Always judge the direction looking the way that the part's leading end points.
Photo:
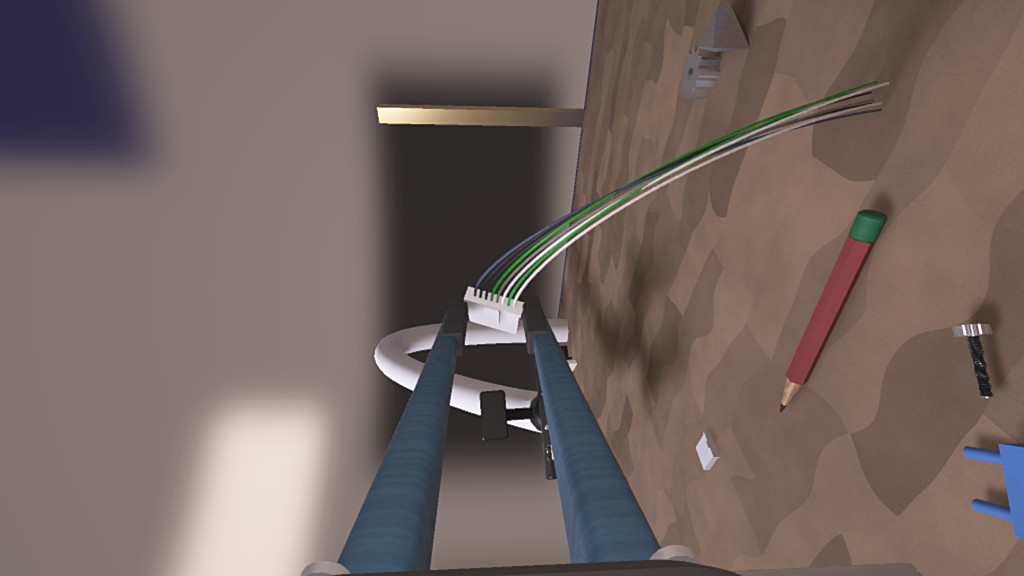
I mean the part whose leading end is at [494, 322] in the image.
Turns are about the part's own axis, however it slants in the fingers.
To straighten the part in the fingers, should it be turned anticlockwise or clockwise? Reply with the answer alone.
anticlockwise

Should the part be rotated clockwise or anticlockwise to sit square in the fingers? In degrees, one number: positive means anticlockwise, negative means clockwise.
19
